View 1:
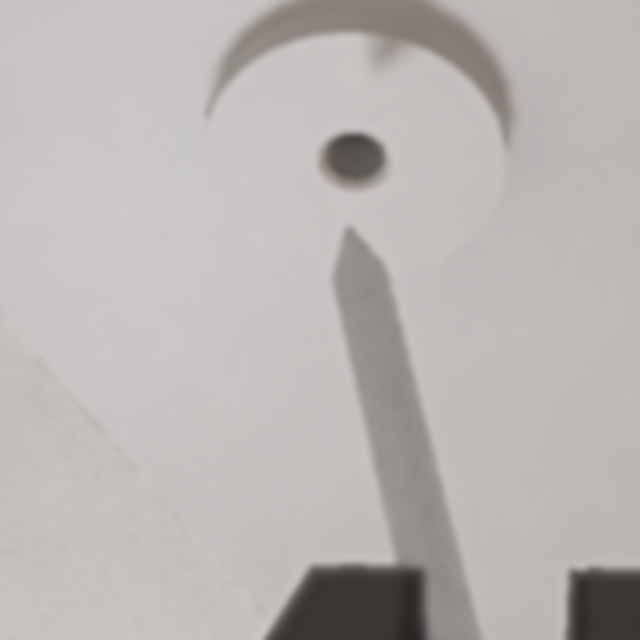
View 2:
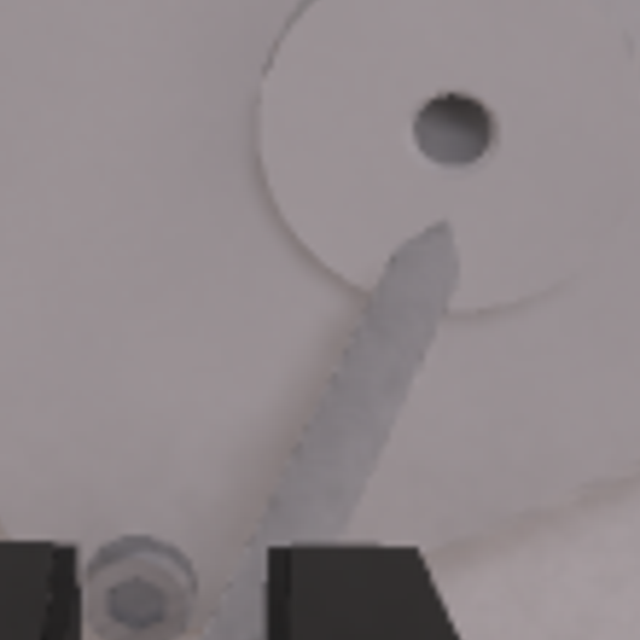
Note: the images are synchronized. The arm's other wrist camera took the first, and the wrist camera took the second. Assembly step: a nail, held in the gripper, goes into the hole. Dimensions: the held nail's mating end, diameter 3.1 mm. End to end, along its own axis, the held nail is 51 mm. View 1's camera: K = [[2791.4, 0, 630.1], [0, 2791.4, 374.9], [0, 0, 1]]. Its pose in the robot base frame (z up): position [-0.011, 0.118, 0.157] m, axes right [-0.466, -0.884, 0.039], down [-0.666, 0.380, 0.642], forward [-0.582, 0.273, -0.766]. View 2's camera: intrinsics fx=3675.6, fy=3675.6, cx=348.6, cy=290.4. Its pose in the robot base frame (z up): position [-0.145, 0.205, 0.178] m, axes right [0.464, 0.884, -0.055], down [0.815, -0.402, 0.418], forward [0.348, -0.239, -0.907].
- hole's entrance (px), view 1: [354, 160]
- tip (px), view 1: [348, 229]
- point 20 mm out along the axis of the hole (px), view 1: [341, 381]
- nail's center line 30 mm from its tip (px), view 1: [432, 578]
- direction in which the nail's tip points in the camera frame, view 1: [-0.21, -0.60, 0.77]
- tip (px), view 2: [446, 224]
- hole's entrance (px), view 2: [452, 133]
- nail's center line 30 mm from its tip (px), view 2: [278, 577]
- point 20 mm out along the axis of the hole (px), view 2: [437, 322]
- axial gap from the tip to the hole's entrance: 7.9 mm
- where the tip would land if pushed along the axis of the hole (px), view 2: [452, 153]
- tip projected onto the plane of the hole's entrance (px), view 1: [353, 147]
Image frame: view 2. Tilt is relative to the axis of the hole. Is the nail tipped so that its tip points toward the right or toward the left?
Its tip points toward the right.
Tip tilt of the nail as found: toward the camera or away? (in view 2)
As found, the tip is tilted 3° toward the camera.
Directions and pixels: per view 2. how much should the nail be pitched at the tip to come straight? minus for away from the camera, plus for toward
-3°
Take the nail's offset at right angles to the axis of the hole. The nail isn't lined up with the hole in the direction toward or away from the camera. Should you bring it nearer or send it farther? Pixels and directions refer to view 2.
Nearer
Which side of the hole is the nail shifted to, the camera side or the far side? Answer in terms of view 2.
The far side, 1.0 mm.
